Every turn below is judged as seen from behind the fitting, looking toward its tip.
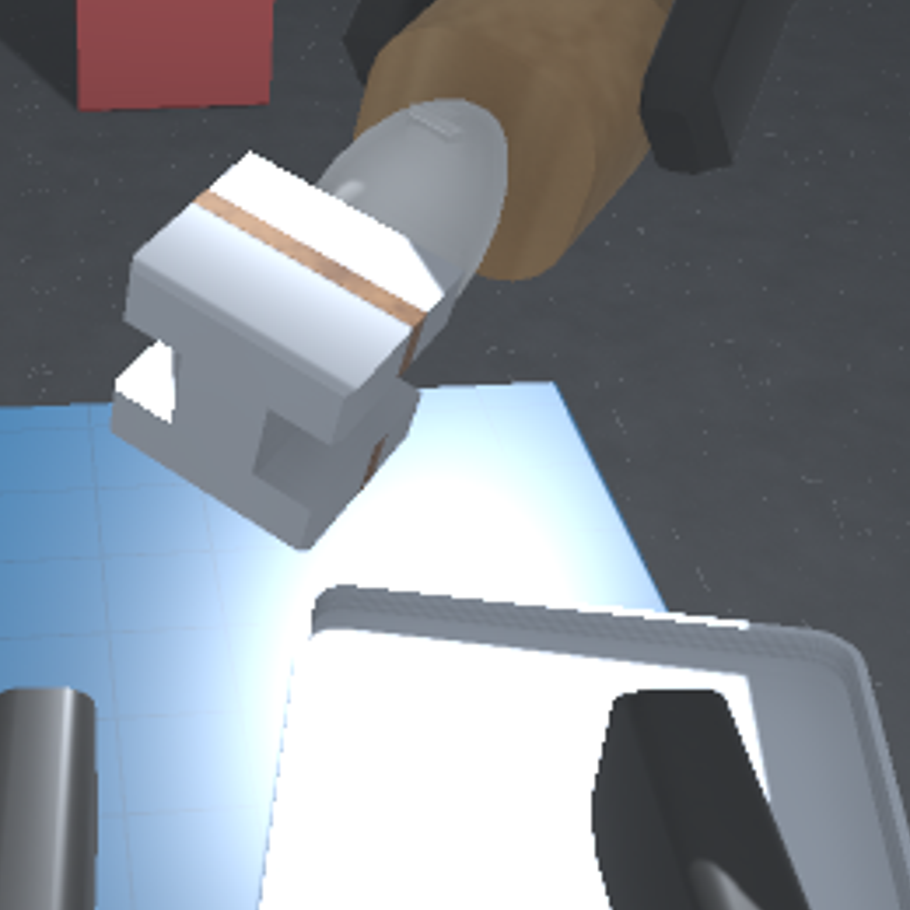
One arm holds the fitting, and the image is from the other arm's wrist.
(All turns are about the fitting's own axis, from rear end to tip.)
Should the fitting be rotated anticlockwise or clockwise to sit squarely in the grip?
clockwise
